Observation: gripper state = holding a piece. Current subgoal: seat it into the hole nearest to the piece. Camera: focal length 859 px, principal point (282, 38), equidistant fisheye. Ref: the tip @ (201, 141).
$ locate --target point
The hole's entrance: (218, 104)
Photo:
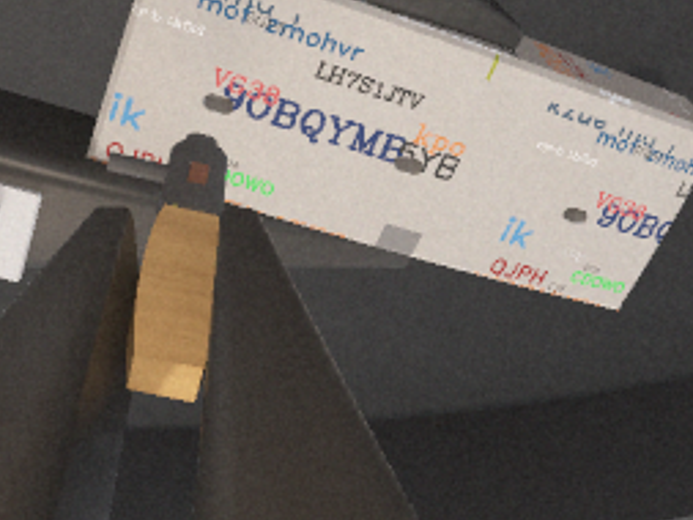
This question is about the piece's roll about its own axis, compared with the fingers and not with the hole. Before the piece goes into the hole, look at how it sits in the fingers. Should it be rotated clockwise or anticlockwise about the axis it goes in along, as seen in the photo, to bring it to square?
It should be rotated anticlockwise.
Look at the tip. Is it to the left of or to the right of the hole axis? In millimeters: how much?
left, 1.5 mm
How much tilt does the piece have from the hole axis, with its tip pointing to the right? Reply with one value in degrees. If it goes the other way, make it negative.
0
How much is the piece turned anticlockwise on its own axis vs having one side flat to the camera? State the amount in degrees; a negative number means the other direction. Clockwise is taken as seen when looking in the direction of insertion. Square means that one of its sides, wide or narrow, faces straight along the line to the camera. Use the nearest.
-4
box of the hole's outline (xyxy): [203, 94, 233, 114]
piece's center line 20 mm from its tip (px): (188, 224)
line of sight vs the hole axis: 25°
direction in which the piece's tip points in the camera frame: [-0.01, -0.34, 0.94]
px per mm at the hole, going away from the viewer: 6.4
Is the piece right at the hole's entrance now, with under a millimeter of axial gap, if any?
no
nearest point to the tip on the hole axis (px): (213, 142)
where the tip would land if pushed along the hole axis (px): (207, 103)
